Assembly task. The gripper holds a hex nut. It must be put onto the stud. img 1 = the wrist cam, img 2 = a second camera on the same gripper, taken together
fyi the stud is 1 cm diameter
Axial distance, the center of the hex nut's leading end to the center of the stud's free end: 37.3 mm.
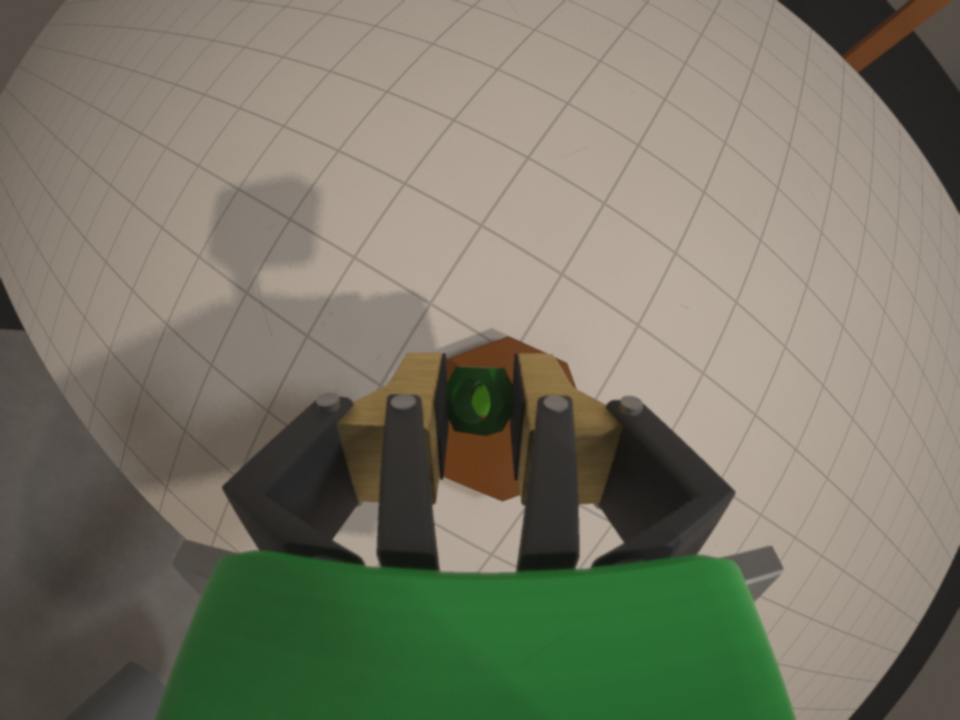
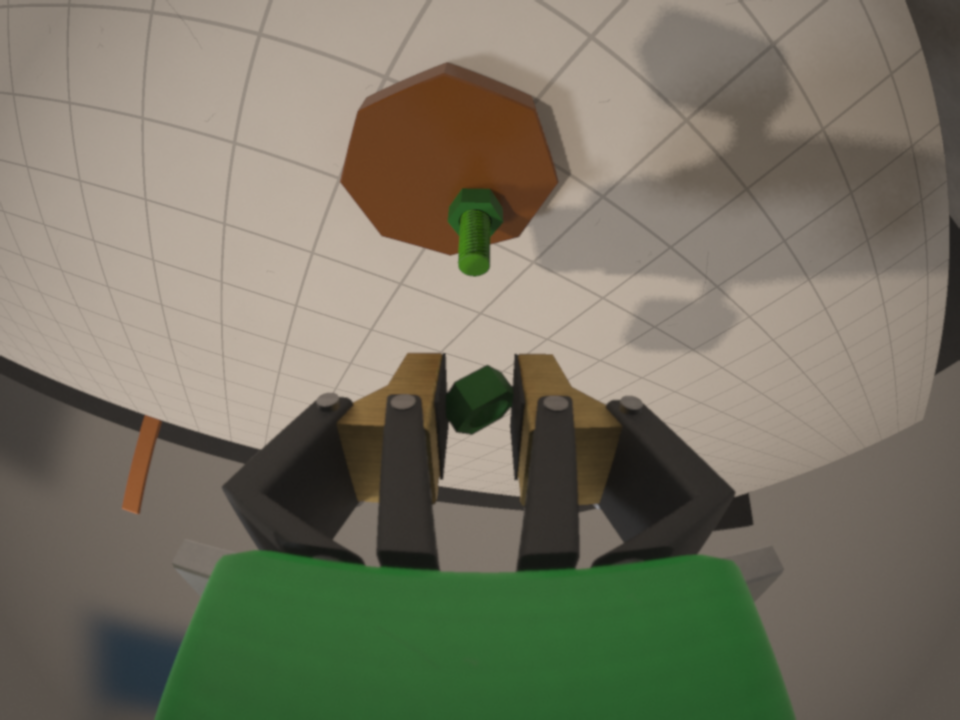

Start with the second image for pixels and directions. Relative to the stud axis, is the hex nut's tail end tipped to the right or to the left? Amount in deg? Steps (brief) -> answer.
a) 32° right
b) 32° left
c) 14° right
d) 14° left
Leading end at (470, 387)
10 mm back along its center line: (492, 419)
If it were straight, that would be at (469, 425)
The difference has a component of 22.0 px to the right
At about 4.15 px/mm, that's 22.0 / 4.15 = 5.3 mm
Its tail end leans asin(5.3 / 10) = 32° that way, so its leading end points to the left
So: a

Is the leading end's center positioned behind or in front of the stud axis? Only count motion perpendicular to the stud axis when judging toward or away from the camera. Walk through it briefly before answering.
Leading end at (470, 387), stud at (474, 266)
Gap along the axis ≈ 37.3 mm
Pushed straight on, it lands at (473, 277)
Its miss has a component of 11.1 px away from the viewer
Scale that way ≈ 2.28 px/mm
Offset = 11.1 / 2.28 = 4.9 mm
So: Behind

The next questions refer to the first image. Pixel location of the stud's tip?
(485, 401)

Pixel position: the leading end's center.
(488, 398)

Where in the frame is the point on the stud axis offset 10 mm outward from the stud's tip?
(485, 404)

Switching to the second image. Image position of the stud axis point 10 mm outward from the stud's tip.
(473, 292)

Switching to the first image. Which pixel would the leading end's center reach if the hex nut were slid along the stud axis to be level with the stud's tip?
(486, 387)
